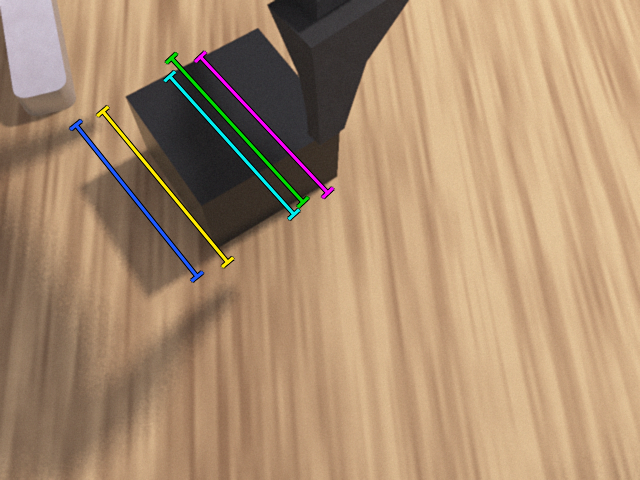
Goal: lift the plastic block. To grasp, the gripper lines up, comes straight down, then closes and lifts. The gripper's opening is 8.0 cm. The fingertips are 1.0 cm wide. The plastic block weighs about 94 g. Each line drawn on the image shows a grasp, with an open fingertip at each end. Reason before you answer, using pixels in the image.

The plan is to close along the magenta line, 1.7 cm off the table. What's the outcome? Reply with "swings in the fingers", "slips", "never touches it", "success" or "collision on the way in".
Open fingertips: (200, 56) and (327, 192)
Way in: clear.
The fingers overlap it by 1.8 cm from their tips.
Width at the pads: 5.3 cm
Once gripped, the pads press on it head-on.
Weight: about 94 g
Center of mass: (236, 138), 1.2 cm horizontally from the middle of where it's gripped
The pads can hold that.
Answer: success
